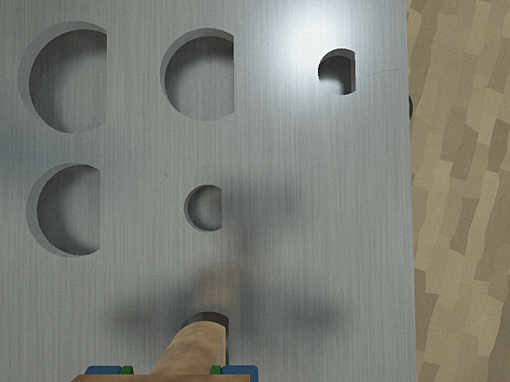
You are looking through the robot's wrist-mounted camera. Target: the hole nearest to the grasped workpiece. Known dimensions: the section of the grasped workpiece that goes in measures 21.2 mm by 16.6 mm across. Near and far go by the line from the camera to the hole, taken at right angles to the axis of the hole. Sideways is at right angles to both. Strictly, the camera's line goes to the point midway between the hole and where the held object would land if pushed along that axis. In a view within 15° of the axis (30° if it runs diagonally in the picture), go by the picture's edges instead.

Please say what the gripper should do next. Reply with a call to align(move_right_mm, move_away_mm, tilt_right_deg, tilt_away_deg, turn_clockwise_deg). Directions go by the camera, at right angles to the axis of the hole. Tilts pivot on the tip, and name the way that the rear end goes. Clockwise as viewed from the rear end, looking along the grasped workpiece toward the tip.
align(-0.1, 0.1, 0, 0, 0)

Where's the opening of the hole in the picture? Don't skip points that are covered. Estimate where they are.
[208, 346]

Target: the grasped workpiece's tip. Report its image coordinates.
[204, 358]

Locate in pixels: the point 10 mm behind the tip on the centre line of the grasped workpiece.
[197, 375]

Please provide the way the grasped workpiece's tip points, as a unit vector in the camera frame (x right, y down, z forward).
[0.03, 0.04, 1.00]

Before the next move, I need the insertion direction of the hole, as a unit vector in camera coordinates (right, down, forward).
[0.02, 0.04, 1.00]

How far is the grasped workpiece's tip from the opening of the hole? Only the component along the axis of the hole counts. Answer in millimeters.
8.0 mm

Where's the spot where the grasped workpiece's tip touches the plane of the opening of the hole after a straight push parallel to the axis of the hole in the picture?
[209, 346]
